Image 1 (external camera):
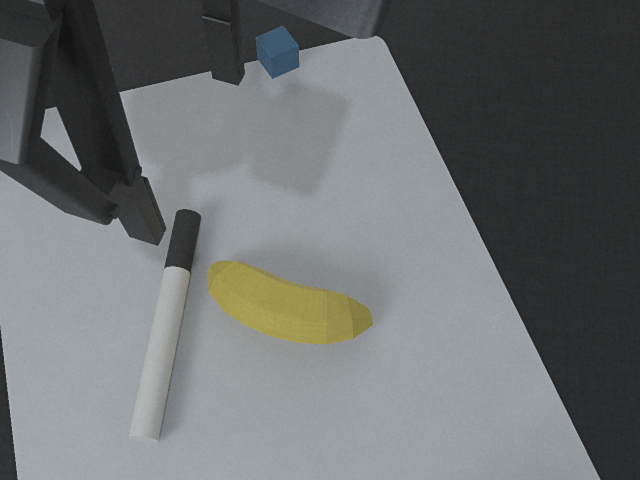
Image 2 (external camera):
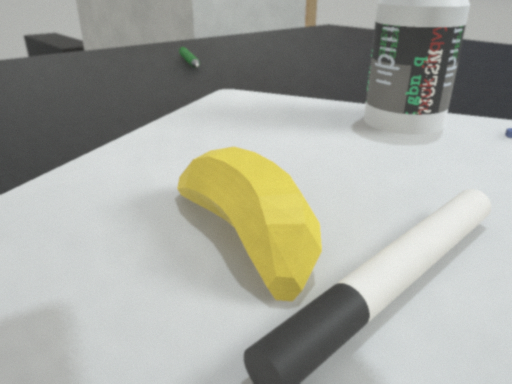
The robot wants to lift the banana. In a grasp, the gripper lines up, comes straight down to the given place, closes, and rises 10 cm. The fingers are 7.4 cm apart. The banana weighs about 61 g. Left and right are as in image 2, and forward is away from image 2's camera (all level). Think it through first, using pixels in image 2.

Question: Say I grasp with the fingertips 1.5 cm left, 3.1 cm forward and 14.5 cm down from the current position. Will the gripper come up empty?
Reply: Open fingertips: [181, 230] and [321, 190]
Their height above the table: 1.0 cm
Way in: clear.
The fingers overlap it by 2.1 cm from their tips.
Width at the pads: 3.5 cm
Once gripped, the pads press on it head-on.
Weight: about 61 g
Center of mass: [249, 201], 0.3 cm horizontally from the middle of where it's gripped
The pads can hold that.
Answer: No.
